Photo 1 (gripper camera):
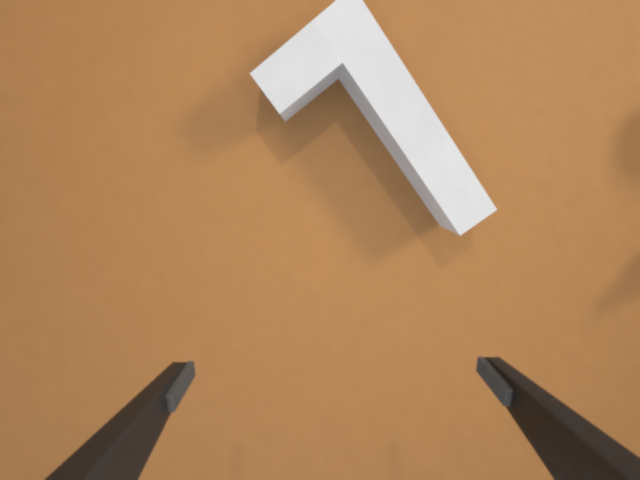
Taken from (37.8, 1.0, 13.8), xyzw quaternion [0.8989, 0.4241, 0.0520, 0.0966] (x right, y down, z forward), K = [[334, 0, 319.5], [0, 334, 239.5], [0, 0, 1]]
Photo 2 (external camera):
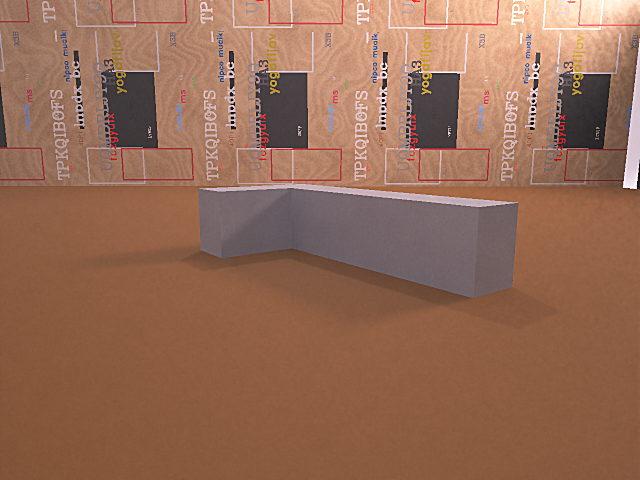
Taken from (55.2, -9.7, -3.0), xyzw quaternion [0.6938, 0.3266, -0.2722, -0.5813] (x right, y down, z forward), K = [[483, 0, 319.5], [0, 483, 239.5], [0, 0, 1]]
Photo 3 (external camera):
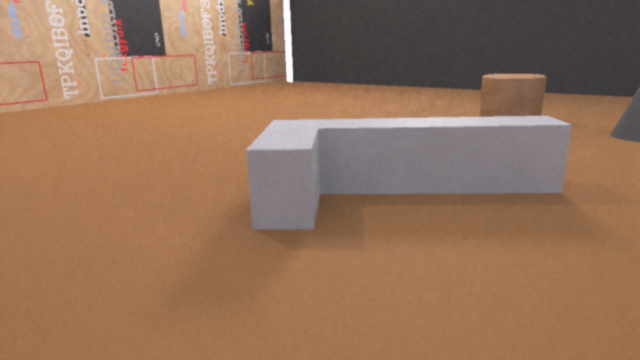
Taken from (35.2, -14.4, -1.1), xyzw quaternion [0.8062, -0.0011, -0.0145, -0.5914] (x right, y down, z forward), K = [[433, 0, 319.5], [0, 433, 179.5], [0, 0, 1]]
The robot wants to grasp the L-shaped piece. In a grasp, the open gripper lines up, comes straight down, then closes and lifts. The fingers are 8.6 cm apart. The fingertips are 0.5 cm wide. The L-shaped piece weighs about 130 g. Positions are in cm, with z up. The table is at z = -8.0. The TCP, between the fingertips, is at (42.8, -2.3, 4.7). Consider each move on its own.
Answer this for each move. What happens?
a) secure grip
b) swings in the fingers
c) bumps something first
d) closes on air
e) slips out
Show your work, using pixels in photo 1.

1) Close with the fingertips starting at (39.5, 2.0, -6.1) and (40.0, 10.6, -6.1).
Open fingertips: (347, 177) and (474, 85)
Their height above the table: 1.9 cm
Way in: clear.
The fingers overlap it by 1.3 cm from their tips.
Width at the pads: 2.4 cm
Once gripped, the pads press on it head-on.
Weight: about 130 g
Center of mass: (379, 113), 2.0 cm horizontally from the middle of where it's gripped
The pads can hold that.
Answer: a

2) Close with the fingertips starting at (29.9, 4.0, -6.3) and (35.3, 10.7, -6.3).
Open fingertips: (264, 13) and (424, 12)
Their height above the table: 1.7 cm
Way in: clear.
The fingers overlap it by 1.5 cm from their tips.
They meet a corner or a slope.
That's too steep for friction to hold.
Answer: e
